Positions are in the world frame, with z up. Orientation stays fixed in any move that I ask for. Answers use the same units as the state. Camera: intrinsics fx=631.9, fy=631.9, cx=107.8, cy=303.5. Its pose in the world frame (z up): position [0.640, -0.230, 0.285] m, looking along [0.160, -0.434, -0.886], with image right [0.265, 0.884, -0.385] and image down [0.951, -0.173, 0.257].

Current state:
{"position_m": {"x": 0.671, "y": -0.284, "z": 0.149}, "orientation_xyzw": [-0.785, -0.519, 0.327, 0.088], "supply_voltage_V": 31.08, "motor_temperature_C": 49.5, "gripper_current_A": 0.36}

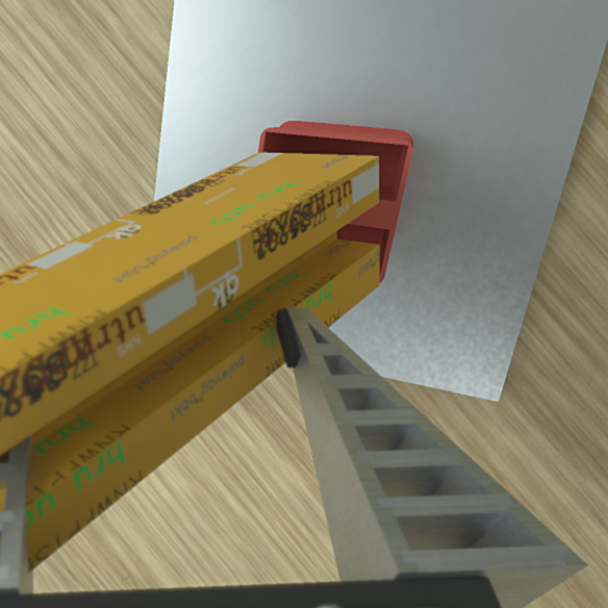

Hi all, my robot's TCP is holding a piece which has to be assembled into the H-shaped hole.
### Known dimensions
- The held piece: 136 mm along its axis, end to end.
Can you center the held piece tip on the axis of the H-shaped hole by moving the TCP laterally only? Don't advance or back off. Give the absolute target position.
{"x": 0.670, "y": -0.284, "z": 0.149}
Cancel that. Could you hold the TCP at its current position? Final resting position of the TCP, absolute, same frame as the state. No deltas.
{"x": 0.671, "y": -0.284, "z": 0.149}
